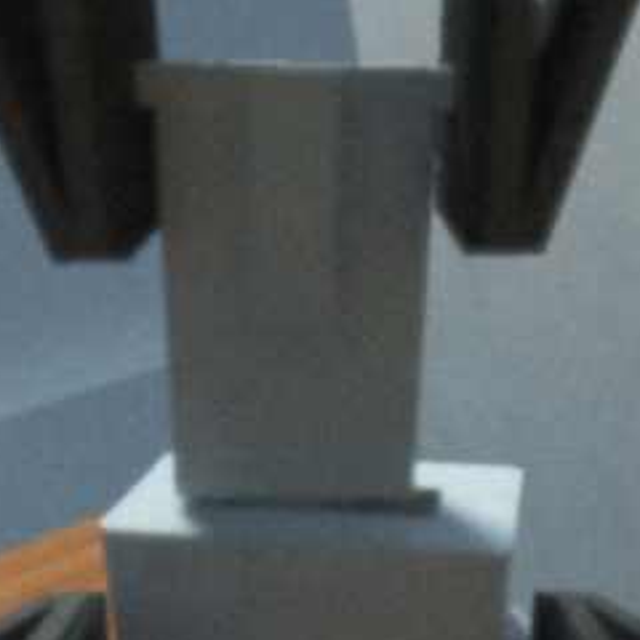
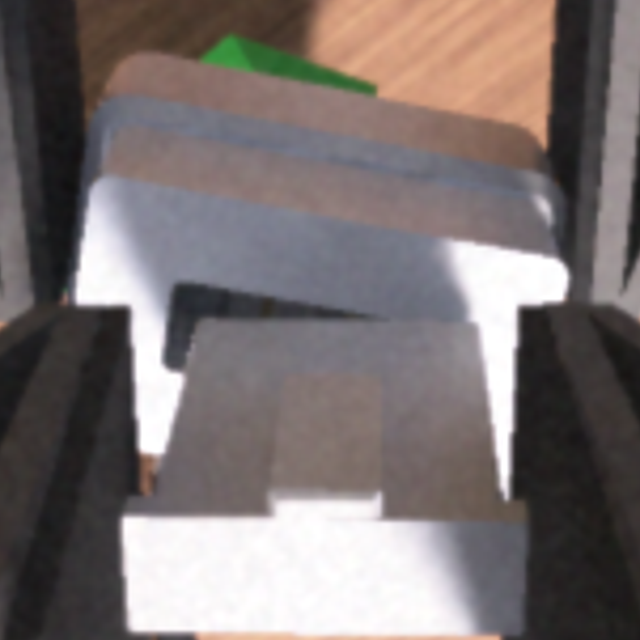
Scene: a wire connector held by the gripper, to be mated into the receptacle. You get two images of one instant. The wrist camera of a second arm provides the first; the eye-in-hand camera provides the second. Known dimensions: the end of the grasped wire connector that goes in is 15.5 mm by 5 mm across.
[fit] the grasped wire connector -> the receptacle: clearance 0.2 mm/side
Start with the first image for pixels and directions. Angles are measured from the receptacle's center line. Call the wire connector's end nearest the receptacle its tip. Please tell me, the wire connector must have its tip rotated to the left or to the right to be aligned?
To the right.
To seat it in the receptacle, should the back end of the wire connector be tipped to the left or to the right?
left
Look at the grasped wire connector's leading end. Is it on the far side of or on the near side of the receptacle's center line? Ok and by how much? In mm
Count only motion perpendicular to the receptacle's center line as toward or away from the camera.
0.4 mm to the far side
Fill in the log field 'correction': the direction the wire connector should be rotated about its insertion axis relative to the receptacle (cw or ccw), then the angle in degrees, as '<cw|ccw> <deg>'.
cw 11
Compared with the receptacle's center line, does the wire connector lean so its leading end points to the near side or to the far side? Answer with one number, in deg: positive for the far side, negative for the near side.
0
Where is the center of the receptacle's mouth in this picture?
(320, 496)
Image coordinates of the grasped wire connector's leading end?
(294, 488)
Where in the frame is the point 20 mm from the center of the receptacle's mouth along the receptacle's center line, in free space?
(313, 159)
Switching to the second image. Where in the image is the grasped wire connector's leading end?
(339, 361)
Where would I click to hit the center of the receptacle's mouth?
(308, 351)
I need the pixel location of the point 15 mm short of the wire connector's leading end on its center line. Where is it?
(331, 481)
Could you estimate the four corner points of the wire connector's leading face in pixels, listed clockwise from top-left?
(196, 316), (482, 319), (479, 404), (200, 401)
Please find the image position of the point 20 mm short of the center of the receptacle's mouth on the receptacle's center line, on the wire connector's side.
(306, 515)
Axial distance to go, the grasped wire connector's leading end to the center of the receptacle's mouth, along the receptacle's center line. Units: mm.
0.4 mm
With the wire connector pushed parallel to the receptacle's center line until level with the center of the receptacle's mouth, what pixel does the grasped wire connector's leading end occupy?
(339, 358)
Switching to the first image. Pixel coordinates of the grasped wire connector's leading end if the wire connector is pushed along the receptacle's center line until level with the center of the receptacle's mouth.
(295, 494)
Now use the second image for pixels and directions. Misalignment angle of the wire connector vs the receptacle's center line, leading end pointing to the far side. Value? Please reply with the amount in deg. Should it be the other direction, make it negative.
-1
